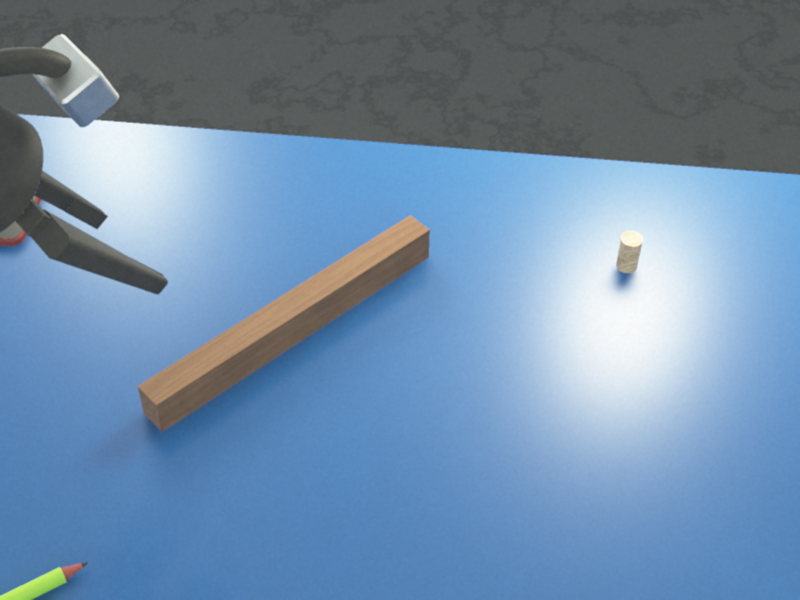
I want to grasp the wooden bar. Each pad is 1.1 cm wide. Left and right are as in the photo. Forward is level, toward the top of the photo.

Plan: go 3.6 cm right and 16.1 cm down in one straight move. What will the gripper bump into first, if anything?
The wooden bar
